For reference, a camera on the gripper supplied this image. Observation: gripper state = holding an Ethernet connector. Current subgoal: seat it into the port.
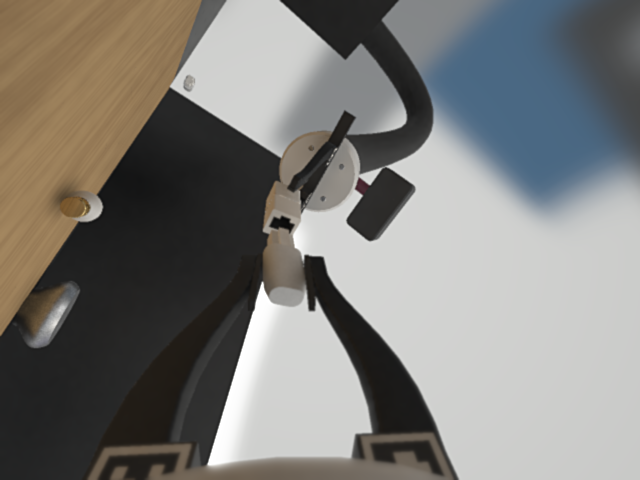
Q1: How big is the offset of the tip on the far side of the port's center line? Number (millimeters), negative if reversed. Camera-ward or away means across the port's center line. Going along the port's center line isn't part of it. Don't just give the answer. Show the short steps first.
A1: Tip at (280, 237), port at (282, 225)
Gap along the axis ≈ 7.7 mm
Pushed straight in, it lands at (280, 228)
Its miss has a component of 3.1 px to the far side
Scale that way ≈ 1.56 px/mm
Offset = 3.1 / 1.56 = 2.0 mm
Answer: 2.0

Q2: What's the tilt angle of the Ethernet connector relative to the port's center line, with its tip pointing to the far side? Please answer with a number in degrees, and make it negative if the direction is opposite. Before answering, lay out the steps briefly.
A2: If it were straight, the Ethernet connector would be seen about 36° from end-on
It's seen about 34° from end-on
Its tail end leans 36 - 34 = 2° to the near side, so its tip points to the far side
Answer: 2

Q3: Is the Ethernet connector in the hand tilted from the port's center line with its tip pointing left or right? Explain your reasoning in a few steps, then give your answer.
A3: Tip at (280, 237)
30 mm back along its center line: (284, 276)
If it were straight, that would be at (278, 277)
The difference has a component of 5.7 px right
At about 2.32 px/mm, that's 5.7 / 2.32 = 2.5 mm
Its tail end leans asin(2.5 / 30) = 5° that way, so its tip points left
Answer: left
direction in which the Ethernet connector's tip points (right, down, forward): [-0.16, -0.57, 0.81]
